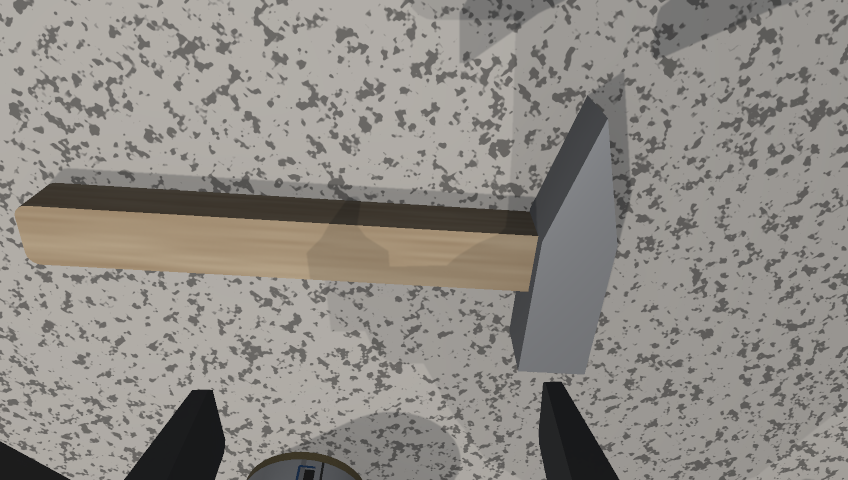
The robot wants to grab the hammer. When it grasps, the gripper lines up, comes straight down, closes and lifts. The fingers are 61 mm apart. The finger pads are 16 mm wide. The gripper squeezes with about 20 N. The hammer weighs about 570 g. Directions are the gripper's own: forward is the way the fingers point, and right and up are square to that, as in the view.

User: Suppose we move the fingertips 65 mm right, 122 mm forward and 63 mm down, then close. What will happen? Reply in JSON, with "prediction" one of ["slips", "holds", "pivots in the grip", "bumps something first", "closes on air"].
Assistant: {"prediction": "holds"}
